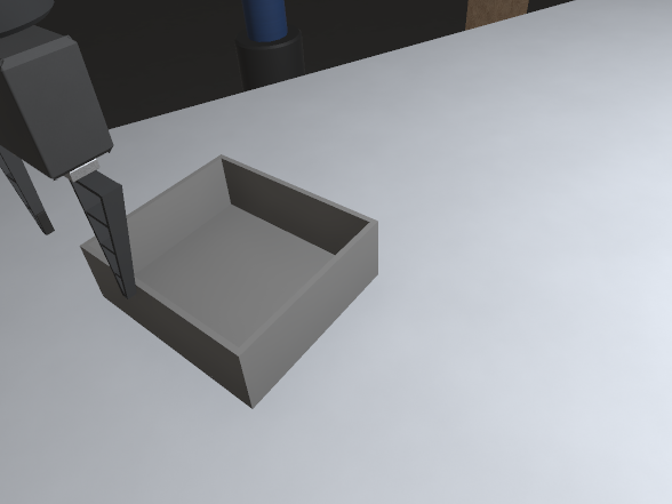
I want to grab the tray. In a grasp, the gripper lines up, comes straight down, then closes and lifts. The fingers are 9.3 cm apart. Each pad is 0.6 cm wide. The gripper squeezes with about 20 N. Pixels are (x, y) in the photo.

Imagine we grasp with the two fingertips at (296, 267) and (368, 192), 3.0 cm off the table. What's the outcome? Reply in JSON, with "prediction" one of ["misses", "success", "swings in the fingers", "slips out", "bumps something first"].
{"prediction": "success"}
